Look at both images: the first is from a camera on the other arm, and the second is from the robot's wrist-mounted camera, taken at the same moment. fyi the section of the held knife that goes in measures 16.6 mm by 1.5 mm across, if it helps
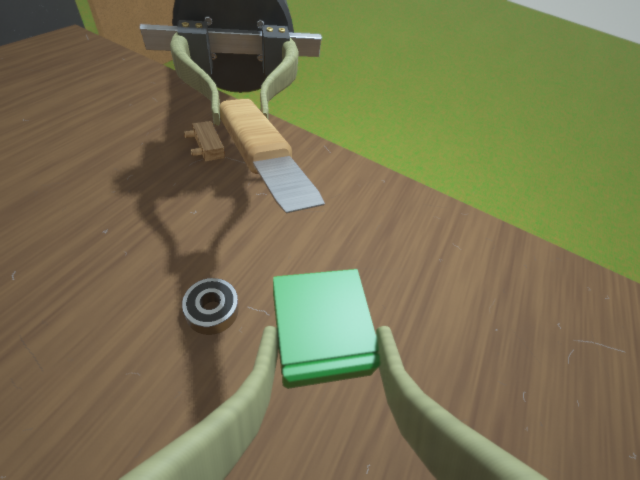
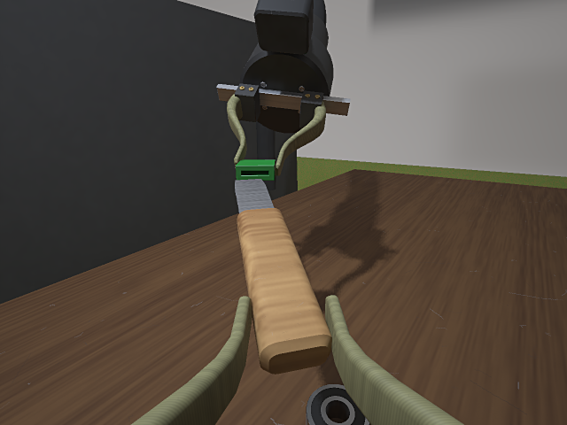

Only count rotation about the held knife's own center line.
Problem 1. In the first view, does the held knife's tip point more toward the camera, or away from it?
Toward
